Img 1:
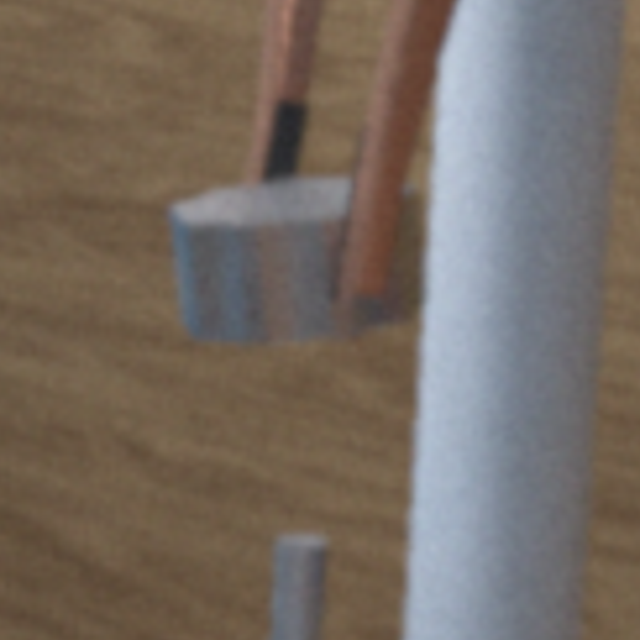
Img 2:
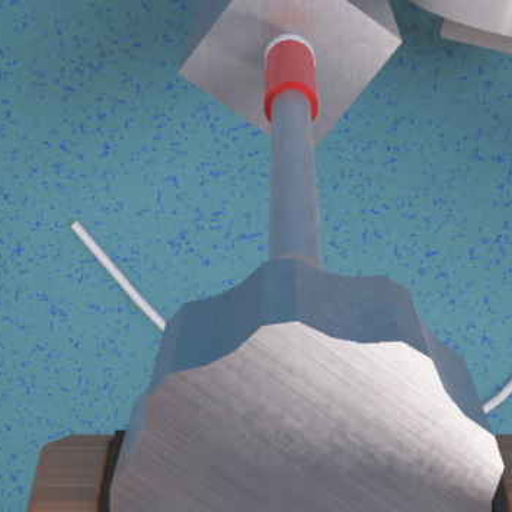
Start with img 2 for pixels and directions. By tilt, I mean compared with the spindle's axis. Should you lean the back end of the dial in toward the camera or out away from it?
away
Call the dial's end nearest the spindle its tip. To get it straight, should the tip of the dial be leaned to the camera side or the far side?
Lean it 9° to the camera side.
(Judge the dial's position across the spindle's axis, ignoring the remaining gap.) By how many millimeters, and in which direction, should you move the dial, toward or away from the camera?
1 mm away from the camera
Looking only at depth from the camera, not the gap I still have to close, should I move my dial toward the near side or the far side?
Toward the far side.
